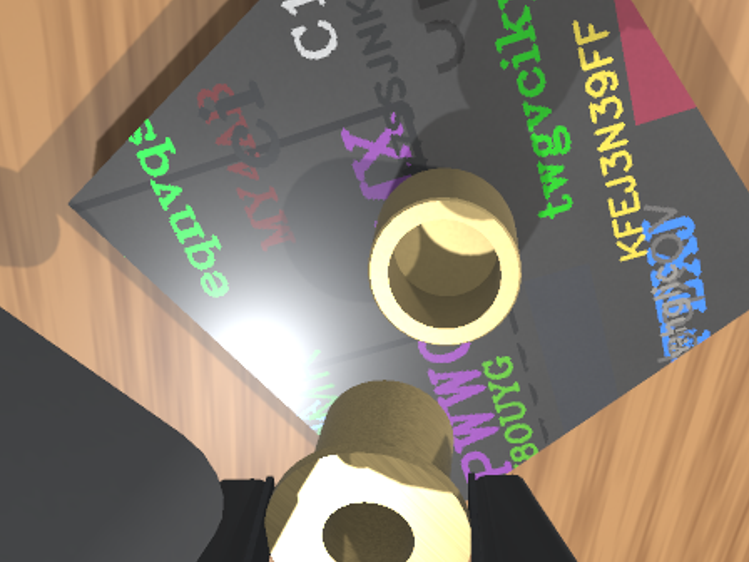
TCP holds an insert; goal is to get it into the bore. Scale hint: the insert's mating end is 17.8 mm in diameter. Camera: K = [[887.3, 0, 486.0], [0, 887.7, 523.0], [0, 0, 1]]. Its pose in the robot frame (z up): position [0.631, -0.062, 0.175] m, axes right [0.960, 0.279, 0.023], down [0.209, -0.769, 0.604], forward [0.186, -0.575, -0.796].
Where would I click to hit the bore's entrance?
(444,276)
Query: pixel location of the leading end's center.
(388,438)
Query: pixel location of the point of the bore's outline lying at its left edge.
(388,270)
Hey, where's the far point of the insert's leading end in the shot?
(385,491)
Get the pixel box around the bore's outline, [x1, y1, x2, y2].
[388, 219, 501, 328]
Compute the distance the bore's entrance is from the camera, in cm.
15.6 cm
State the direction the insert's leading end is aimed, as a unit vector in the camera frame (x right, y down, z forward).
[0.02, -0.61, 0.80]
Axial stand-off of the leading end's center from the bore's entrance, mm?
41.9 mm
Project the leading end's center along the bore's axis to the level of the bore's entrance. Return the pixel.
(404,310)
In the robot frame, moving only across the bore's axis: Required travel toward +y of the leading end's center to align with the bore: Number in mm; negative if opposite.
7.9
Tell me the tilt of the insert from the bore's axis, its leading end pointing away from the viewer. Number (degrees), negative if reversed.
0
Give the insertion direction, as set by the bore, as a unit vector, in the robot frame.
[0.00, 0.00, -1.00]
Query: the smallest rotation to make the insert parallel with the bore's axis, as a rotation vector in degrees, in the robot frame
[-1, 2, 0]
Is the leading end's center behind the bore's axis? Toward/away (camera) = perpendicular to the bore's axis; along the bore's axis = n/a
yes
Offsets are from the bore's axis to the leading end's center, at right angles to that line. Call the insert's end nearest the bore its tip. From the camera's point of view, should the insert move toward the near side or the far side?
Toward the near side.
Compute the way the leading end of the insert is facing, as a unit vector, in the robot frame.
[0.04, 0.01, -1.00]
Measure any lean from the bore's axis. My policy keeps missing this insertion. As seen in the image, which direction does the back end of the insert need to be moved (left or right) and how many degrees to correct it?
Right, 2 degrees
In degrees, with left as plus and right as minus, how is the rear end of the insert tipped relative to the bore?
+2°
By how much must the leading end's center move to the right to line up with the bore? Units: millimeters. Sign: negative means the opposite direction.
6.4
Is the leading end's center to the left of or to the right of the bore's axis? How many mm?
6.4 mm left
